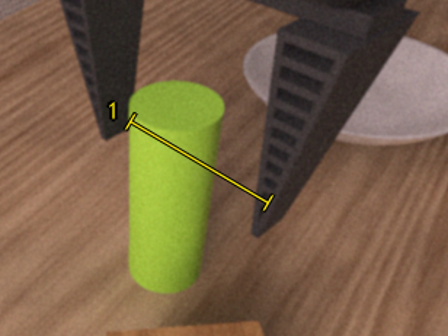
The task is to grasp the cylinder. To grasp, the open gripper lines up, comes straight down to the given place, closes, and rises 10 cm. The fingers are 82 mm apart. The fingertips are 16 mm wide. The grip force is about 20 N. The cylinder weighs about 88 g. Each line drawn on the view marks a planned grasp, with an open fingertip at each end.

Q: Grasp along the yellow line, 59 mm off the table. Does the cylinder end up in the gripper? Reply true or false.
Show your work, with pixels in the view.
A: Open fingertips: (130, 121) and (268, 202)
Way in: clear.
The fingers overlap it by 34 mm from their tips.
Width at the pads: 35 mm
Once gripped, the pads press on it about 10° from head-on.
Weight: about 88 g
Center of mass: (169, 196), 14 mm horizontally from the middle of where it's gripped
The pads can hold that.
Answer: true
